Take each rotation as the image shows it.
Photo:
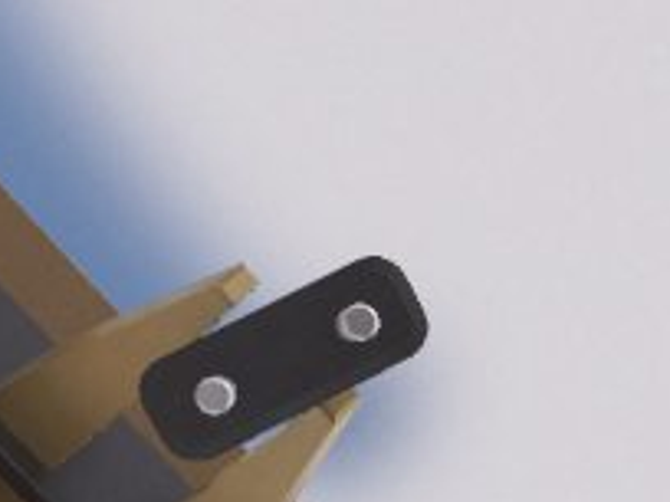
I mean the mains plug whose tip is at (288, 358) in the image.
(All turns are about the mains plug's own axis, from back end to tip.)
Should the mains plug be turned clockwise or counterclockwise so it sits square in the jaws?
counterclockwise
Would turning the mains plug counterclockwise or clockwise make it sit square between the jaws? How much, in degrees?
13.3° counterclockwise
